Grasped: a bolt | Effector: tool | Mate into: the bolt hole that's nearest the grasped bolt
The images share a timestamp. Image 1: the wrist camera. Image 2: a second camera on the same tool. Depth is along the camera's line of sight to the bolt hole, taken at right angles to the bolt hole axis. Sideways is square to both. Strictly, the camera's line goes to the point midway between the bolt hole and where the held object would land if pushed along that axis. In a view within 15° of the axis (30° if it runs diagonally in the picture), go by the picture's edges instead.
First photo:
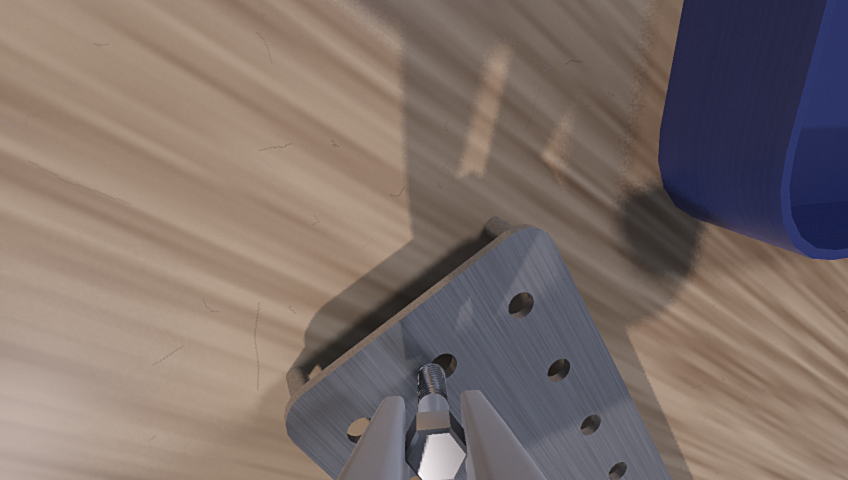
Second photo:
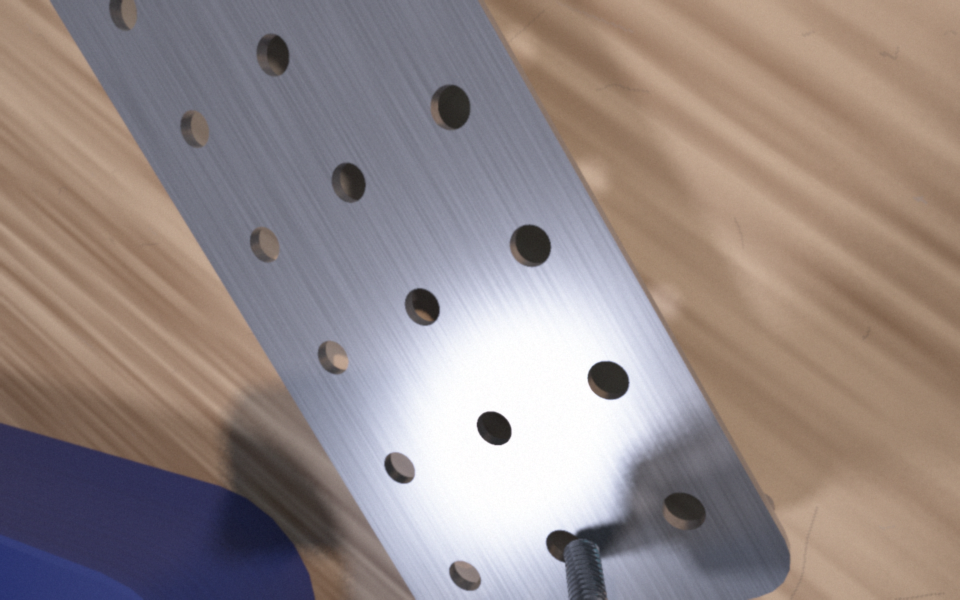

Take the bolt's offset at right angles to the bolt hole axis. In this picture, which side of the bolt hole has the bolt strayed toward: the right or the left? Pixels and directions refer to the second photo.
It has strayed toward the right.
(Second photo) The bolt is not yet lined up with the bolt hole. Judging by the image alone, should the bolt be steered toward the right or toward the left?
Toward the left
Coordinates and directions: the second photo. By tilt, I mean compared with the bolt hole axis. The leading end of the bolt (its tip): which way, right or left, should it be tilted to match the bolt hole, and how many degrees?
Right, 22°
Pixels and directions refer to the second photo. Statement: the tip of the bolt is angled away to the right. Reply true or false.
false
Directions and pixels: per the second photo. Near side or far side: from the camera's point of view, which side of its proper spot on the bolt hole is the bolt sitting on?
Near side
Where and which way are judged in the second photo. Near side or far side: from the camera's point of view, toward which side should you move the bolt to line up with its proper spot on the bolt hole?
Far side
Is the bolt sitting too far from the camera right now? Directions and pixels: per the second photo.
No
